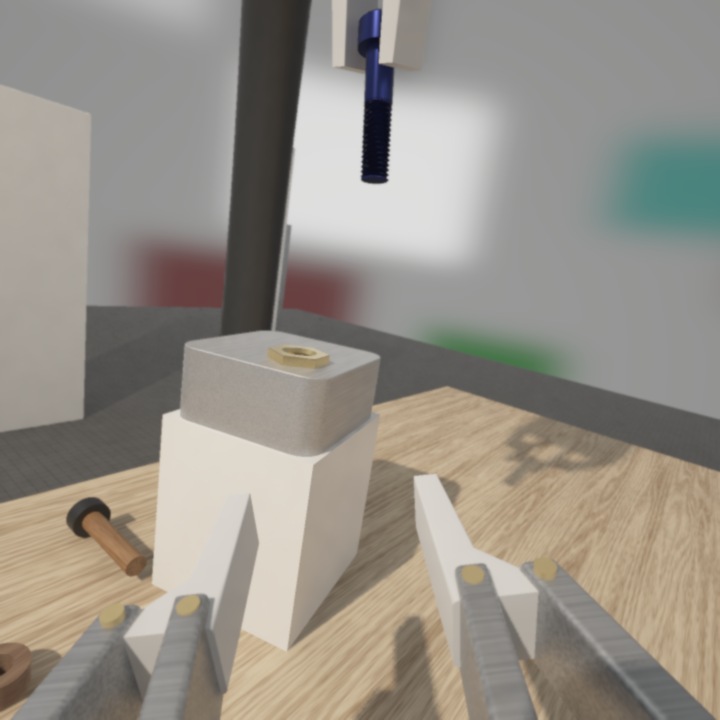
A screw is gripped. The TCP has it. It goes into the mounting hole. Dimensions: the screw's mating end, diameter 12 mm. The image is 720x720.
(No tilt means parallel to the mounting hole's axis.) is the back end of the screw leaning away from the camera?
yes
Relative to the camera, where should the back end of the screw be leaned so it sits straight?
Toward the camera
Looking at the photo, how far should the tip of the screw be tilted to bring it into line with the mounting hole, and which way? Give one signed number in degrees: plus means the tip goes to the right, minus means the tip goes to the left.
-6°
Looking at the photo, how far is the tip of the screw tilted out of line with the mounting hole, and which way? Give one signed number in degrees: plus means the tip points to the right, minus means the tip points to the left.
6°
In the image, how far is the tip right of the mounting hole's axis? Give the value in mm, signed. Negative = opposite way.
22.5
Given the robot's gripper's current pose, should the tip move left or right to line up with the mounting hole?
Left
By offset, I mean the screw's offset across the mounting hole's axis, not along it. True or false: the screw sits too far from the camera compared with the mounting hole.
False
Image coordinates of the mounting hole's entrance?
[299, 351]
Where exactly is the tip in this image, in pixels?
[374, 181]
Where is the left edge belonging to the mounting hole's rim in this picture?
[285, 349]
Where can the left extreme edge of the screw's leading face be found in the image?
[360, 180]
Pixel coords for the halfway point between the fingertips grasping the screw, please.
[376, 68]
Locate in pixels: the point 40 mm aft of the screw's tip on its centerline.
[379, 75]
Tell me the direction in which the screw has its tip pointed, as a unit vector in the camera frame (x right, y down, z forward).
[-0.05, 0.99, 0.13]
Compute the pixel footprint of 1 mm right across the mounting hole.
2.1
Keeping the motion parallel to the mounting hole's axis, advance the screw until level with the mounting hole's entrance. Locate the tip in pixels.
[346, 368]
